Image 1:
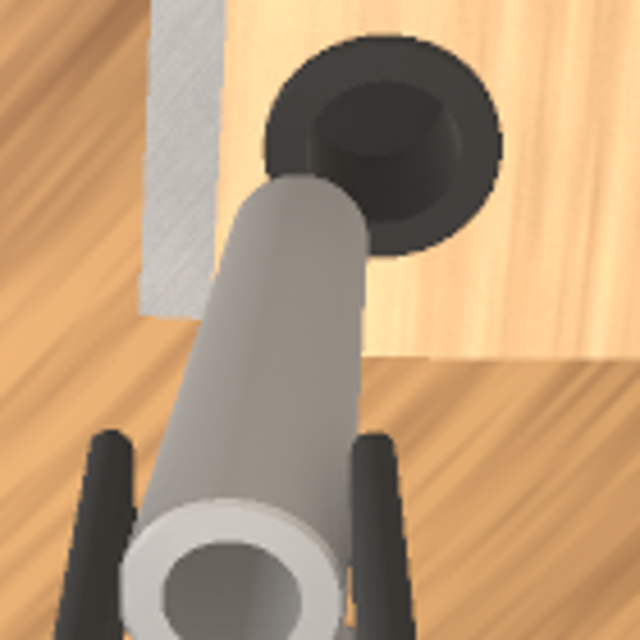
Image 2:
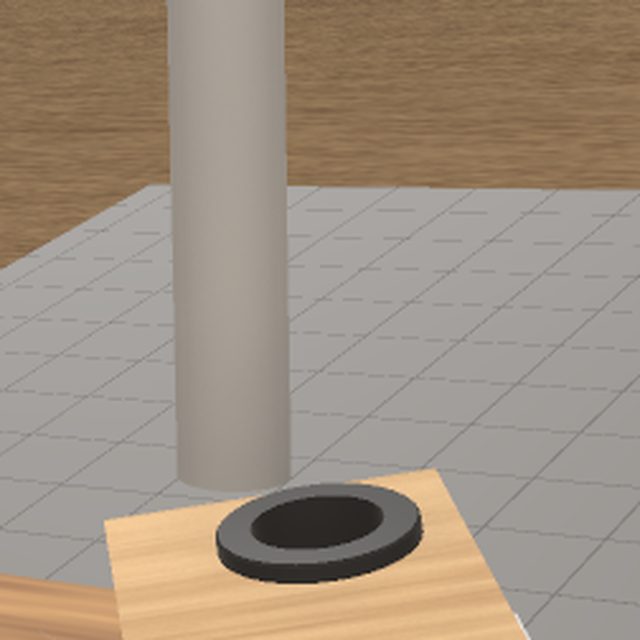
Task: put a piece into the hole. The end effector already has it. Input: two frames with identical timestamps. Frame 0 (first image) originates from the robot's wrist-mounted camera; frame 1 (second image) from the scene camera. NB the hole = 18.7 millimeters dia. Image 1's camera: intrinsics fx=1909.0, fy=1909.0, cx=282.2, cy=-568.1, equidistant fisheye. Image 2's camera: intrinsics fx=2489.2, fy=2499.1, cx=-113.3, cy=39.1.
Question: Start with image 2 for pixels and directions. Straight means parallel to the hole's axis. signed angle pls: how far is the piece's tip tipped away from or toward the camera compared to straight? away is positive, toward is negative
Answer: -4°
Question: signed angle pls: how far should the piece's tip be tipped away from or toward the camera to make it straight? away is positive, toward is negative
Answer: +4°
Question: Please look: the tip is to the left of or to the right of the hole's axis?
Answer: Left
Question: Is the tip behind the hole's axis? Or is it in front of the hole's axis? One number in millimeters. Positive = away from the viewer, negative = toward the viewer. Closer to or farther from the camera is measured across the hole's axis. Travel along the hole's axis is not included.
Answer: 9
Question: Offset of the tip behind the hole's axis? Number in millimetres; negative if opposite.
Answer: 9
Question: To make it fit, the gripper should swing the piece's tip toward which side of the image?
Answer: Right
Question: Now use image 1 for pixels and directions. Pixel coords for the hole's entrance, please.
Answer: (383, 152)
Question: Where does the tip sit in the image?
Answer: (298, 240)
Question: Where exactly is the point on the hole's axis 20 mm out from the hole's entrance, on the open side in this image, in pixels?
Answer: (392, 218)
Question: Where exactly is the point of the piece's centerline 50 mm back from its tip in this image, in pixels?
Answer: (272, 384)
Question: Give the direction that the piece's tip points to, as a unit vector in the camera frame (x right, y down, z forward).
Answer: [0.06, 0.14, 0.99]
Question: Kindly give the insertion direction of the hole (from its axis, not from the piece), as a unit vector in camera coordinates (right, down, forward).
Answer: [0.00, 0.00, 1.00]
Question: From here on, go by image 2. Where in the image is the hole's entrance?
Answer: (316, 522)
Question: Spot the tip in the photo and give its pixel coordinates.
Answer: (233, 474)
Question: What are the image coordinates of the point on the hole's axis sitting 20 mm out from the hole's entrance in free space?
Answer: (296, 386)
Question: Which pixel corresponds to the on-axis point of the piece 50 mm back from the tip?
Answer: (227, 129)
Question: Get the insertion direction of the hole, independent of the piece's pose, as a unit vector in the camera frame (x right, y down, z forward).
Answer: [0.17, 0.97, 0.18]
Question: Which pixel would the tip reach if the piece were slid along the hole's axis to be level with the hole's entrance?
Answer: (239, 507)
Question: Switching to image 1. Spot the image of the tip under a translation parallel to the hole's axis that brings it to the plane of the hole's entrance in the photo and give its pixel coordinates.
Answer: (298, 223)
